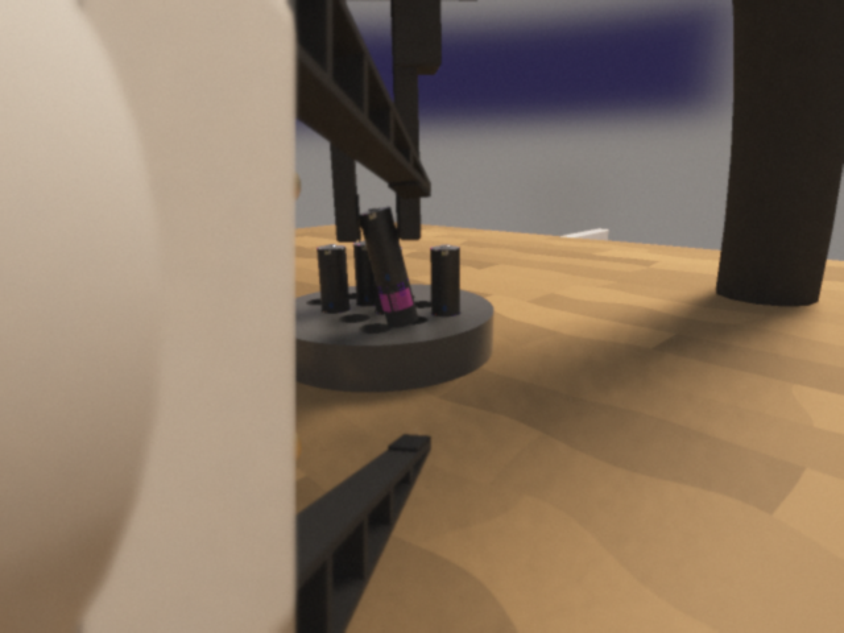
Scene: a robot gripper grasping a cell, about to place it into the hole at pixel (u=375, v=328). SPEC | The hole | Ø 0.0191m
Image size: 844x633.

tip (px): (403, 322)
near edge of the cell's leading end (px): (403, 327)
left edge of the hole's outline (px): (358, 329)
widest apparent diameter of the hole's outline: 34 px
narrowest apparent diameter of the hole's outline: 10 px
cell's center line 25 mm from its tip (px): (392, 281)
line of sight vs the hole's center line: 72°
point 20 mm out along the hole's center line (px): (373, 294)
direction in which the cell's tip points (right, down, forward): [0.23, 0.92, 0.31]
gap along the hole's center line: 0.2 cm
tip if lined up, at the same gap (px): (374, 325)
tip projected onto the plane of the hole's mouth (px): (403, 325)

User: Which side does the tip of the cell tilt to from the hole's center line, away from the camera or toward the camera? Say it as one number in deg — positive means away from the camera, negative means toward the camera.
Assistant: +1

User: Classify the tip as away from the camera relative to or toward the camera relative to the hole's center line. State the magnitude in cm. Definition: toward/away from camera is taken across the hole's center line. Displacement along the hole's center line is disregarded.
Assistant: Unclear from this view: somewhere between 0.1 cm toward and 1.0 cm away. A closer look or another angle would help.
